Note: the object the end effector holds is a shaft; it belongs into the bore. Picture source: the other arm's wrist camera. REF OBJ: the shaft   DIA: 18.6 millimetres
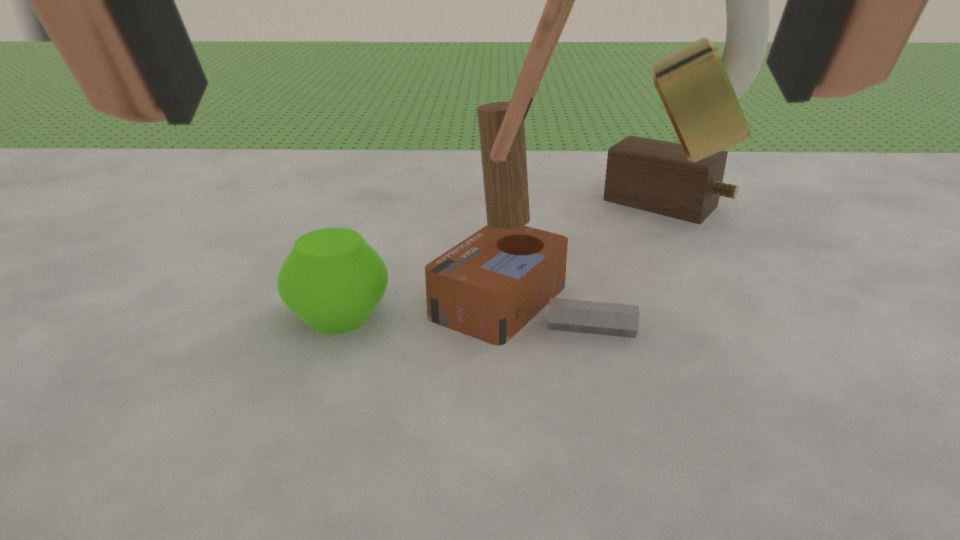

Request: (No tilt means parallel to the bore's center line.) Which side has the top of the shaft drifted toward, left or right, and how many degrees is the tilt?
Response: Left, 5°
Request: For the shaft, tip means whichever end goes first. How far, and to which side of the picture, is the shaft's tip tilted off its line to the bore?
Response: 5° to the right
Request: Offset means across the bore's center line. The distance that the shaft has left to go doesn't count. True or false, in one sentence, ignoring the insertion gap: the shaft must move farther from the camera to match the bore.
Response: False, it must not move farther from the camera.
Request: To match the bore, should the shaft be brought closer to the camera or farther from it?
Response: Closer
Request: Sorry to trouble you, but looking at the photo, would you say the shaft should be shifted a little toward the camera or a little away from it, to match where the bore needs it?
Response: toward
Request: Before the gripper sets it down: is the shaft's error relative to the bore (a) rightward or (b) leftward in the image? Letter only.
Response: b
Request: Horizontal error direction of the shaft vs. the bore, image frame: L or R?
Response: L
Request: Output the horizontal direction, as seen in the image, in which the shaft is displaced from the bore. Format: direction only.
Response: left
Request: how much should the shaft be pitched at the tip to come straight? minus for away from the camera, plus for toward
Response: -4°
